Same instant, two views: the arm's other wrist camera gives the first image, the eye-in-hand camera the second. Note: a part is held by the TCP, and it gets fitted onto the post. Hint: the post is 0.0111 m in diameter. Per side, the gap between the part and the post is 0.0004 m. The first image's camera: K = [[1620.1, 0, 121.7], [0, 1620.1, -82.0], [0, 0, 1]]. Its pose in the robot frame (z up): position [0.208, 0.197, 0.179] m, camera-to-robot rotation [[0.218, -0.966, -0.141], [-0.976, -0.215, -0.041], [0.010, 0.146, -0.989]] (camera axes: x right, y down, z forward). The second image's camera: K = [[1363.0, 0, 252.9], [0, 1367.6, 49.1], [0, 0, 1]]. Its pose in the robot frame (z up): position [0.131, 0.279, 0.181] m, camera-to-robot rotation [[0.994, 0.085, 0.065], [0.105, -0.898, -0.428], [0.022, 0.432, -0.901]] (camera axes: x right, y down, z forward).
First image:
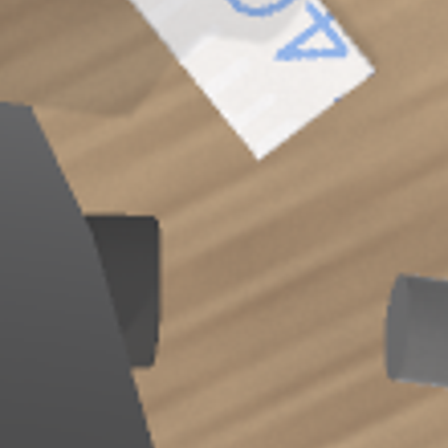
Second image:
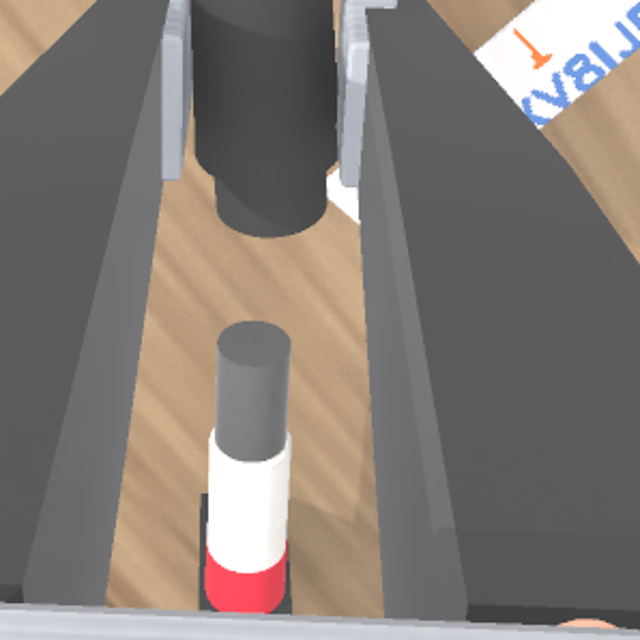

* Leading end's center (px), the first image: [154, 292]
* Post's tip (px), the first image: [396, 326]
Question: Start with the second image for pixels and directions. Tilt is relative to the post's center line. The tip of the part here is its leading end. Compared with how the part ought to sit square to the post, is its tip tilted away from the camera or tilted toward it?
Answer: Away from the camera
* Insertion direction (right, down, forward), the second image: [-0.03, 0.90, 0.43]
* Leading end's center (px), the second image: [271, 205]
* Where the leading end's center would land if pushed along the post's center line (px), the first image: [405, 326]
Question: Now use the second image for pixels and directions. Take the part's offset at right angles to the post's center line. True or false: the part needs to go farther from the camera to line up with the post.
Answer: True
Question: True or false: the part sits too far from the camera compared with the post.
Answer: False
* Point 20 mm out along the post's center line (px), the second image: [258, 230]
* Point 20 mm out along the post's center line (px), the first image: [210, 301]
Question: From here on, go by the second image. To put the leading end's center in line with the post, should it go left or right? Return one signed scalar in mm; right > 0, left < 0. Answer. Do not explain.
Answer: -2
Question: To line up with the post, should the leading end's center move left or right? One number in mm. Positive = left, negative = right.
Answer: 2
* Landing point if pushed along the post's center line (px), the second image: [265, 358]
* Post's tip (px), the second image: [254, 343]
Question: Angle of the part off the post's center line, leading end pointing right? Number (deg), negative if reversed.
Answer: 5
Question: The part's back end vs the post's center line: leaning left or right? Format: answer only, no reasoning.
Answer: Left
